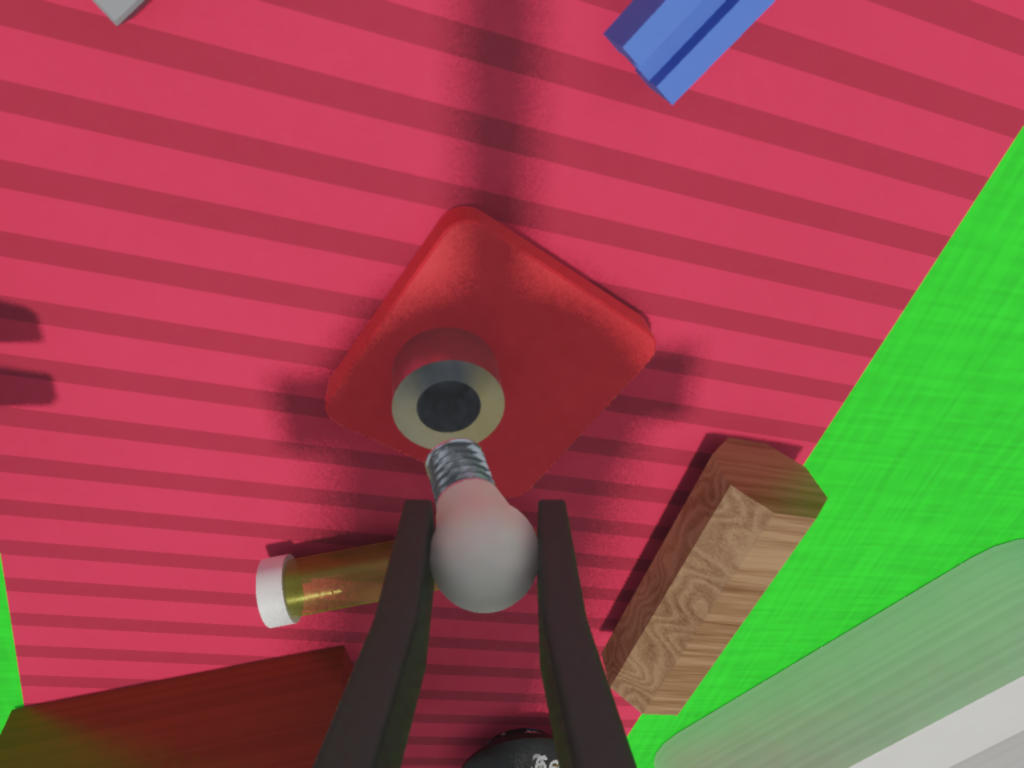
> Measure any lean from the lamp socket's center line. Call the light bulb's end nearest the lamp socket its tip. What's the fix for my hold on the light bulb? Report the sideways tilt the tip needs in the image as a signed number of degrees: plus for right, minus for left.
8.4°

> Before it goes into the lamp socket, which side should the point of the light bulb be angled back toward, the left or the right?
It should be angled back toward the right.

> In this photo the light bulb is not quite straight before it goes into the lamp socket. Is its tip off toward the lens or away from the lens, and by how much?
Toward the lens, 4.6°

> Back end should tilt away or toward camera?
toward

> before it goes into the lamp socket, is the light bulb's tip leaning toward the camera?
yes

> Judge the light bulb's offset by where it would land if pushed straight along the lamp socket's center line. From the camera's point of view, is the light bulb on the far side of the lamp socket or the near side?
The far side

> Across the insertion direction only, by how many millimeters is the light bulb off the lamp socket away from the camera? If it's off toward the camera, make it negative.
+4.8 mm
